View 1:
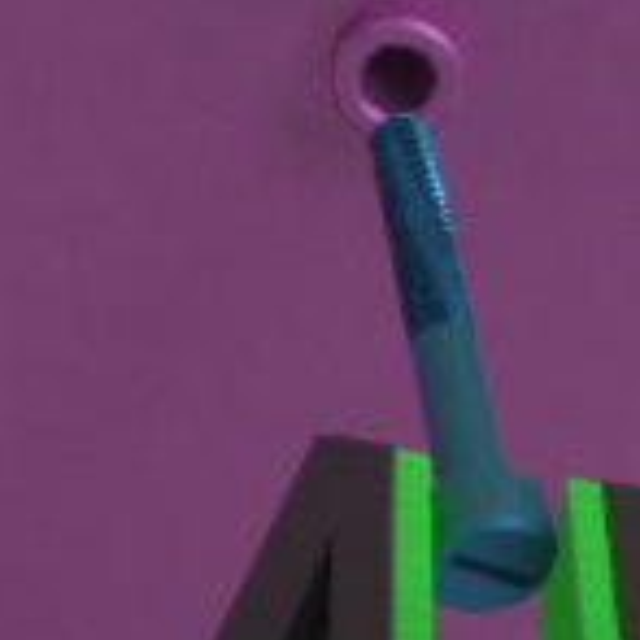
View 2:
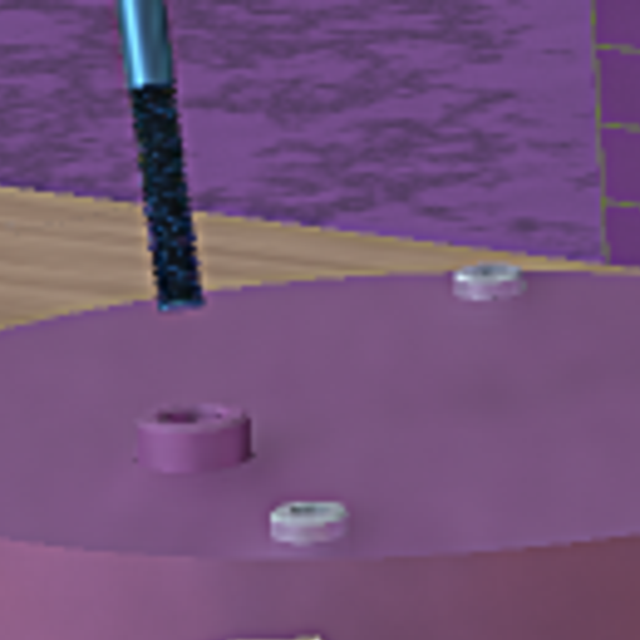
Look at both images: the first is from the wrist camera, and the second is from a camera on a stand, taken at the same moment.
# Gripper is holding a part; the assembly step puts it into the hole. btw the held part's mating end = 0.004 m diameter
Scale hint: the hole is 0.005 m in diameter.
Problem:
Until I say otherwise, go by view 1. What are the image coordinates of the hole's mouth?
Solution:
(397, 83)
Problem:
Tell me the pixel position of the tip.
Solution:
(398, 135)
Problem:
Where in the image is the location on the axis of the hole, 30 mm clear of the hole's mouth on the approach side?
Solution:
(393, 313)
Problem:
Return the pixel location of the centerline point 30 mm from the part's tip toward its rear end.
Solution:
(481, 528)
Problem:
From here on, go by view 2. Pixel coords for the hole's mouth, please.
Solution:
(191, 413)
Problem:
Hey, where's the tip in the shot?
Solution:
(181, 308)
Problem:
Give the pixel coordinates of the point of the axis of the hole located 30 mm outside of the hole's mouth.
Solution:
(164, 31)
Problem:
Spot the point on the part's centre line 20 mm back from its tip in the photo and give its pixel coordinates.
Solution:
(147, 52)
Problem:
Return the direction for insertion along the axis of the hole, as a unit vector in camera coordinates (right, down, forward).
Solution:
[0.03, 0.94, 0.34]
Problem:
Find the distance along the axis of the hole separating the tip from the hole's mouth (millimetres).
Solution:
8.4 mm
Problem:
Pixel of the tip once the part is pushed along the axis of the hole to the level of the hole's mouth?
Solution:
(189, 414)
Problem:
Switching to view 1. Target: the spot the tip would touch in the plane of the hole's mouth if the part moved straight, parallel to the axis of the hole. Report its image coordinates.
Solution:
(398, 79)
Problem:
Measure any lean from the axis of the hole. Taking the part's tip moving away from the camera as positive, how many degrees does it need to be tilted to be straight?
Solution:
18°
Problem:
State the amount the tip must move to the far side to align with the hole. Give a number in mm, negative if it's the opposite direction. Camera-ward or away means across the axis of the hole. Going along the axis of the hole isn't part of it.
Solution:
+0.3
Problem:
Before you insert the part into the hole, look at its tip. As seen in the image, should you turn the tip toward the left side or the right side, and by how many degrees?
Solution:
The right side, 9 degrees
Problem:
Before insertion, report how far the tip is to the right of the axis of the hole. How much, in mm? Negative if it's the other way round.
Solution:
+0.1
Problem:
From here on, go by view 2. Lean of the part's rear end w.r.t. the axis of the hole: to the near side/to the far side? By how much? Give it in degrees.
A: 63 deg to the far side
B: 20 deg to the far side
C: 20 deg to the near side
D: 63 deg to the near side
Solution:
B
